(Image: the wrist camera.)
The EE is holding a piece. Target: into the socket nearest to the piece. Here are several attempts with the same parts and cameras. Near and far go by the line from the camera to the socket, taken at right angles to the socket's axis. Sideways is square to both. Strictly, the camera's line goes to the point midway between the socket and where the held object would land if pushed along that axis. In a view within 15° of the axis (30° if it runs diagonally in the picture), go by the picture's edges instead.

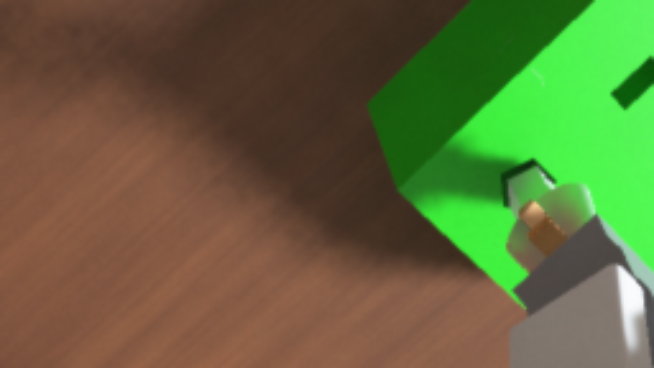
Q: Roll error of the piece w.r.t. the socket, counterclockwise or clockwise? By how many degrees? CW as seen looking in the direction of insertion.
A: 0.0 deg
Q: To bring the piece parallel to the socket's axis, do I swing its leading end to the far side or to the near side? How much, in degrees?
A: 0.0 deg
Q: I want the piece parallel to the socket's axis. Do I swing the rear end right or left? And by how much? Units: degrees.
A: 0.0 deg
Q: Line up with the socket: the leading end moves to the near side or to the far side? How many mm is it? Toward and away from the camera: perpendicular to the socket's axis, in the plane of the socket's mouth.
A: 0 mm
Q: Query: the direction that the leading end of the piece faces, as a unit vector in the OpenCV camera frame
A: [-0.22, -0.53, 0.82]

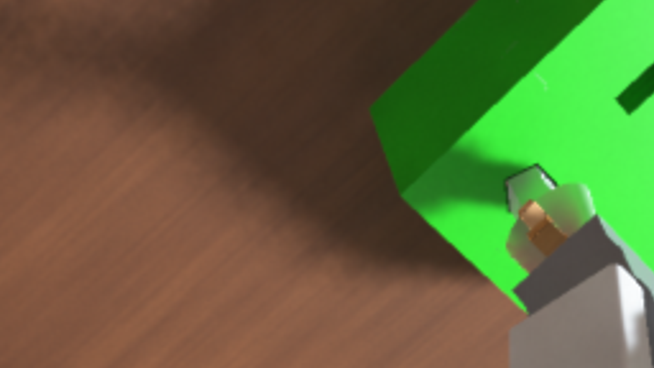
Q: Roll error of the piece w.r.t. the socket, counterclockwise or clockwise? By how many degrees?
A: 0.0 deg
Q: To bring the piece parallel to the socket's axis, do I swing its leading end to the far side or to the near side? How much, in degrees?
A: 0.0 deg
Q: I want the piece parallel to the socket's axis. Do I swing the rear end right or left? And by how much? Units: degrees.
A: 0.0 deg
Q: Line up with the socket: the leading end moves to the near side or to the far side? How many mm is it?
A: 0 mm
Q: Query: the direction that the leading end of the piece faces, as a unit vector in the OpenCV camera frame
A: [-0.22, -0.53, 0.82]

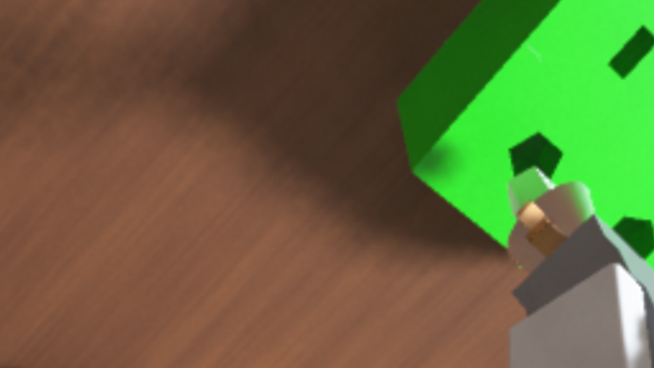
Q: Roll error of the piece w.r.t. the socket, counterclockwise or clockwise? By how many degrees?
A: Clockwise, 3.5 deg
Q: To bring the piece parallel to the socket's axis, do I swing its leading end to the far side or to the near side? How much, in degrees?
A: Far side, 3.9 deg
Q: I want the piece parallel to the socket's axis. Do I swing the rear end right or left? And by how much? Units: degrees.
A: Left, 3.0 deg
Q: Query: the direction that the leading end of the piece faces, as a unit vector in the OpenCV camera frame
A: [-0.22, -0.53, 0.82]

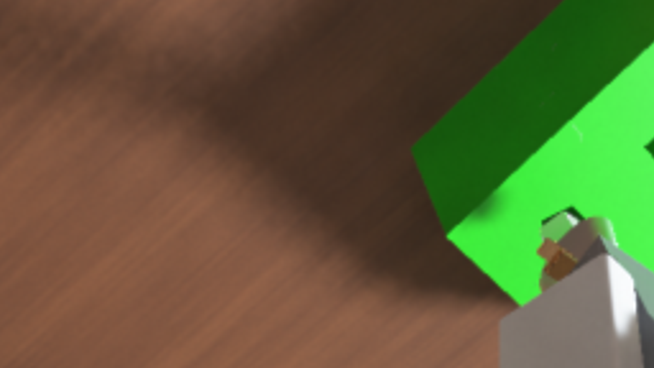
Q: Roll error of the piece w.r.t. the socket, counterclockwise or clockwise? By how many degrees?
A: Counterclockwise, 10.7 deg
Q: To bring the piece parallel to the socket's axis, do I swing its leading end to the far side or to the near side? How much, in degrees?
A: Near side, 9.2 deg
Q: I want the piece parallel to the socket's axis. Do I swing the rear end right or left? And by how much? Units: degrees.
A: Right, 0.5 deg
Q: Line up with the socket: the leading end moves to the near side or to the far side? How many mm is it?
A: Far side, 4 mm
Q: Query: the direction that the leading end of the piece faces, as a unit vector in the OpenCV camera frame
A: [-0.13, -0.42, 0.90]

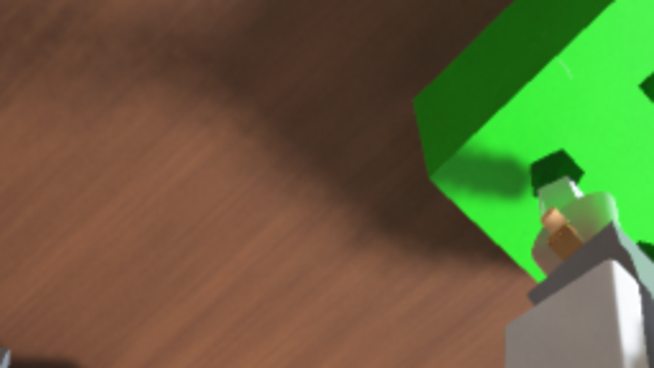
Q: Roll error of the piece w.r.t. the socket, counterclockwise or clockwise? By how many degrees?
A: Clockwise, 1.1 deg
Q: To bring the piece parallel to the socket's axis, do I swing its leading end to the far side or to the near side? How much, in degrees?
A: 0.0 deg
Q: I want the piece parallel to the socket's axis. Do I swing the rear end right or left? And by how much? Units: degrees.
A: 0.0 deg
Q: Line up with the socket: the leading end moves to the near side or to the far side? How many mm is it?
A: Near side, 1 mm
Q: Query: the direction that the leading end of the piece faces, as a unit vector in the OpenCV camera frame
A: [-0.13, -0.51, 0.85]

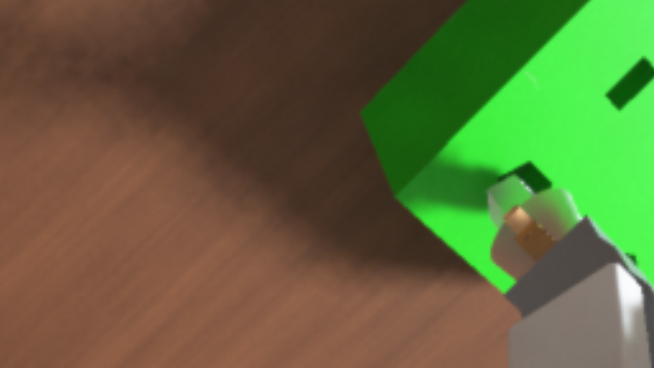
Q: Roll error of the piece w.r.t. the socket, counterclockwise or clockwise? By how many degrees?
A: Clockwise, 1.1 deg
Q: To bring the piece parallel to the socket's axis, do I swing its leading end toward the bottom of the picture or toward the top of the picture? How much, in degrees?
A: Up, 1.0 deg
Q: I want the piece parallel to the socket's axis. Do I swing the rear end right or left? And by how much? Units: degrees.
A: Left, 2.4 deg
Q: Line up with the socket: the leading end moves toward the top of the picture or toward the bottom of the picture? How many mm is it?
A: 0 mm
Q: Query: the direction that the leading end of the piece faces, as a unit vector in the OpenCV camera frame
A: [-0.28, -0.50, 0.82]

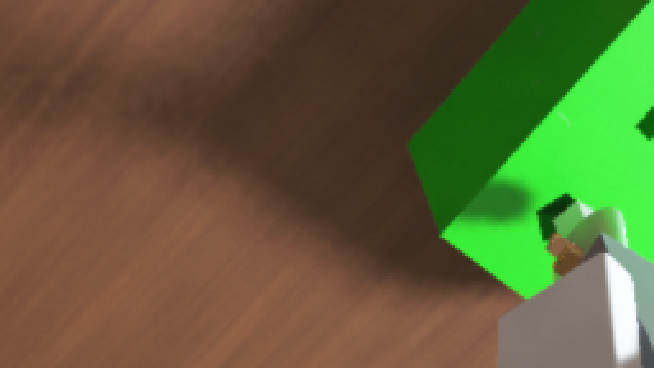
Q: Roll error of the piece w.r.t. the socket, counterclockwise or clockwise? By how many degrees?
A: Counterclockwise, 9.5 deg
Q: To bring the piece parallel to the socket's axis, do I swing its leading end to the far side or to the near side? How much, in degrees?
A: Near side, 9.1 deg
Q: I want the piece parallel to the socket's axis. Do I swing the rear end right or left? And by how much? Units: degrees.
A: Right, 3.1 deg
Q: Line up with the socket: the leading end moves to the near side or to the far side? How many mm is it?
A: Far side, 1 mm
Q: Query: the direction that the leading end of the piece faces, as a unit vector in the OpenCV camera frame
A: [-0.08, -0.45, 0.89]

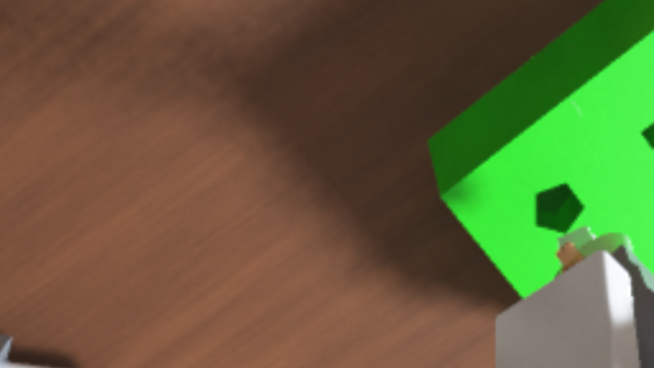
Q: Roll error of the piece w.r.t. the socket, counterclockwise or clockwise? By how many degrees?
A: Counterclockwise, 5.7 deg
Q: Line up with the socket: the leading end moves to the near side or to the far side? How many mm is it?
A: Near side, 2 mm
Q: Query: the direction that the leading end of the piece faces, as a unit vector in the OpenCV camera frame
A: [-0.09, -0.39, 0.92]
